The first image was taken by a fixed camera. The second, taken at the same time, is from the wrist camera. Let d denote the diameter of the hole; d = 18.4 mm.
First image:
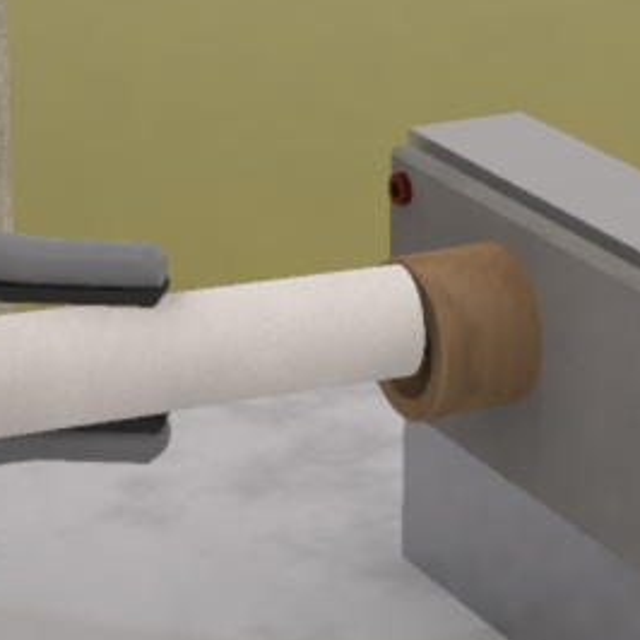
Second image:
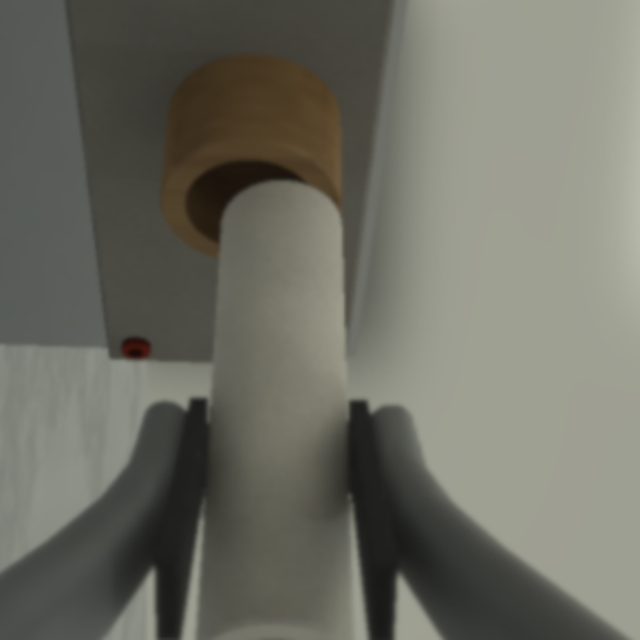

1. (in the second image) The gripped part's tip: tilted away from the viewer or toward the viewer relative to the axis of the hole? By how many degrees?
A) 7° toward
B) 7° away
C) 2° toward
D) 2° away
B
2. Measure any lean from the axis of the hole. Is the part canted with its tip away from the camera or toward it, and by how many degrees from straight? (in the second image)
Tip away from the camera, 7°
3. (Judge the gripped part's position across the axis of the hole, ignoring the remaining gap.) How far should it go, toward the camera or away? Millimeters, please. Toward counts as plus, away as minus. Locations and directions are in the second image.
+2.5 mm
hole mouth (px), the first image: [402, 340]
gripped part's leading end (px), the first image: [403, 320]
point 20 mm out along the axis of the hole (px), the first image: [282, 364]
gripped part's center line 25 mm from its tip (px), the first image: [242, 342]
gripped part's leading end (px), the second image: [281, 227]
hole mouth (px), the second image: [250, 207]
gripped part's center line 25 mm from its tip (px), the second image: [279, 358]
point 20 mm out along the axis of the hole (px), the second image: [246, 319]
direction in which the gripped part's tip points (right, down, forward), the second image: [0.01, -0.75, 0.67]
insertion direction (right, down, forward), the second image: [0.02, -0.82, 0.58]
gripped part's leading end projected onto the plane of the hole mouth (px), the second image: [281, 220]
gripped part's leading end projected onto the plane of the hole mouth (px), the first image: [411, 318]
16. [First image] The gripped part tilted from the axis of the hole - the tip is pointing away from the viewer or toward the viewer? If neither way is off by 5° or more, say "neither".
toward
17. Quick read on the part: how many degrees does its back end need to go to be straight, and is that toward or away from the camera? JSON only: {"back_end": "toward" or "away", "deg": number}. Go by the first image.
{"back_end": "toward", "deg": 6}
